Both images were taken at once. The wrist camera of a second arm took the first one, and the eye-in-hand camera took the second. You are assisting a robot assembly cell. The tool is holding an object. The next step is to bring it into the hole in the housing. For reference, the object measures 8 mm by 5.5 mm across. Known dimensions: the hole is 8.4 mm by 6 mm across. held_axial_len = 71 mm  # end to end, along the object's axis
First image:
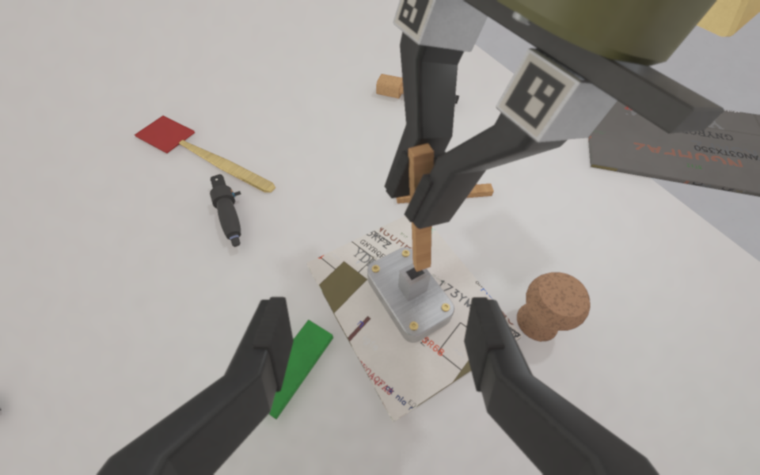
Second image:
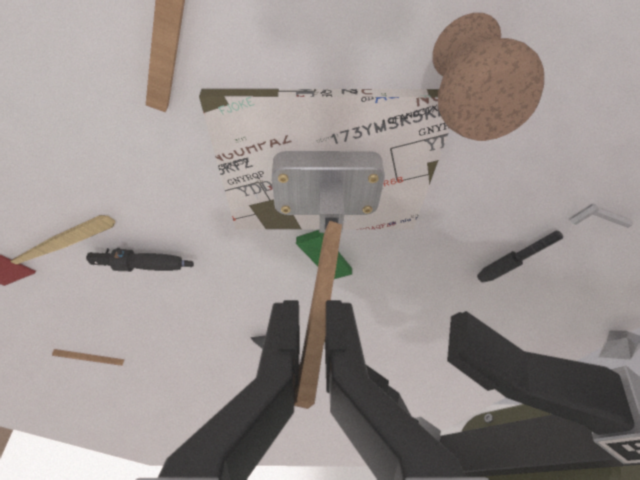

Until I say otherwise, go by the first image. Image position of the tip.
[421, 265]

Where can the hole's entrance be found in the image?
[415, 272]

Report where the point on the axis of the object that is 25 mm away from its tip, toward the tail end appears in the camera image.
[421, 232]

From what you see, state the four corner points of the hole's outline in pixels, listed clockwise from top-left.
[405, 271], [418, 264], [425, 273], [411, 280]

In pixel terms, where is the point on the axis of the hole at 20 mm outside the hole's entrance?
[418, 252]

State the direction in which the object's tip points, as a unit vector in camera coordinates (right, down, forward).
[0.09, 0.67, 0.74]

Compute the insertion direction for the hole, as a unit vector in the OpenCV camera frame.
[0.00, 0.56, 0.83]

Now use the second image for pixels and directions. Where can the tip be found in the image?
[333, 227]

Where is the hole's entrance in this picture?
[331, 223]

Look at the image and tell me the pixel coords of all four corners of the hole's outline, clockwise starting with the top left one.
[325, 217], [338, 217], [337, 229], [324, 229]

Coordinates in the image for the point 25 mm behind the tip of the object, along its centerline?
[324, 278]

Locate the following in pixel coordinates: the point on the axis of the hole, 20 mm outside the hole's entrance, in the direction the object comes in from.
[333, 261]

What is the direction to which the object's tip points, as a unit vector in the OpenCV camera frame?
[0.16, -0.80, 0.58]

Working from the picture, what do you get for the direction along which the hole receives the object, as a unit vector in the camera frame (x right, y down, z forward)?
[0.00, -0.81, 0.59]

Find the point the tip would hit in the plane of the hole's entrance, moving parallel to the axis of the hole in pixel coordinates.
[333, 218]

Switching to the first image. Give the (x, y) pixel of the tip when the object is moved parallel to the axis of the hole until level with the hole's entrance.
[421, 270]

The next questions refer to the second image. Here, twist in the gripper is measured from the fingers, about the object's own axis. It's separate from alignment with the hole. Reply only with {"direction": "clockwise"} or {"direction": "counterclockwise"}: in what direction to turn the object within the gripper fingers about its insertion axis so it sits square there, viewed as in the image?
{"direction": "counterclockwise"}

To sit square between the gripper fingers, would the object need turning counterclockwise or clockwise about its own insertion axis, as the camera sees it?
Counterclockwise

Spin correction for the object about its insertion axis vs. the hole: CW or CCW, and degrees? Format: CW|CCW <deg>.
CCW 14

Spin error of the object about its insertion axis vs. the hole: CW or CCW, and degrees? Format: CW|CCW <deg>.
CW 14

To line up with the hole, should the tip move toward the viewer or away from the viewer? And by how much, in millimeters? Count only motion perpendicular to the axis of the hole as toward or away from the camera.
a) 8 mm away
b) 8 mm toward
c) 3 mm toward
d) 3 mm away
d

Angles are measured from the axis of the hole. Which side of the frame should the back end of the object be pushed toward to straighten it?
Right

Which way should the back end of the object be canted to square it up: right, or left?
It should be canted right.
